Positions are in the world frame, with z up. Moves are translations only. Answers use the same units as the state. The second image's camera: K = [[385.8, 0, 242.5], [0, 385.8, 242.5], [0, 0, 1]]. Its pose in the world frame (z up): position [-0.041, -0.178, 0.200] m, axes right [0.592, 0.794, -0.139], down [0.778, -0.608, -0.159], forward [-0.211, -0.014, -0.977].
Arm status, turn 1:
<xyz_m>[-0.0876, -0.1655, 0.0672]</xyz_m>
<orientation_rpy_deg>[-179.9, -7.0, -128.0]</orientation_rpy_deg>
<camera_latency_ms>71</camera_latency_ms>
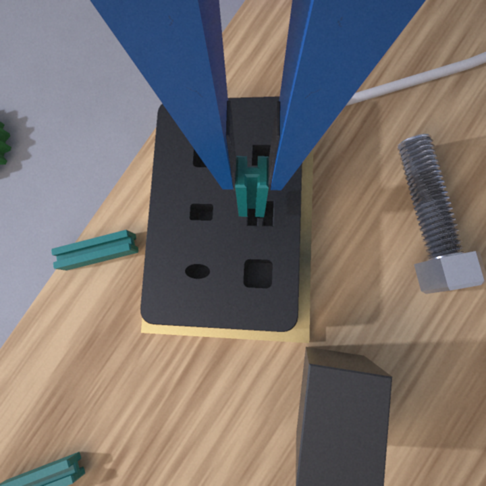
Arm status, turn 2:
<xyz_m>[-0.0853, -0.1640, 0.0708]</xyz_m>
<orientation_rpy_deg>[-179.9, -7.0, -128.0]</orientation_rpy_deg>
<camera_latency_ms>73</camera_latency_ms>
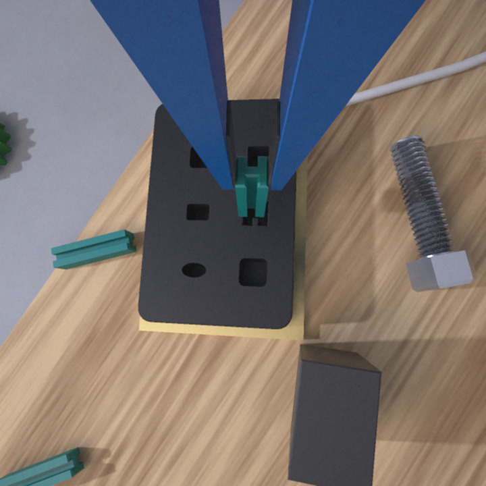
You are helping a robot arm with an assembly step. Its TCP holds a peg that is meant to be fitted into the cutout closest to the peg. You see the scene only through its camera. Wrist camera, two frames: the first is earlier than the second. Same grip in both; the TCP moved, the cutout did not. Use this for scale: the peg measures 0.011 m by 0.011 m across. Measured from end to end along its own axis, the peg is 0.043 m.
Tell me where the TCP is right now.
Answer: [-0.0853, -0.1640, 0.0708]

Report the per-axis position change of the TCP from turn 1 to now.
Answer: [0.0023, 0.0015, 0.0036]

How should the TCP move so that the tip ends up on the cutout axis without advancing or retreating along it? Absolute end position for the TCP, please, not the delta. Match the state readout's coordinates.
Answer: [-0.0848, -0.1640, 0.0708]
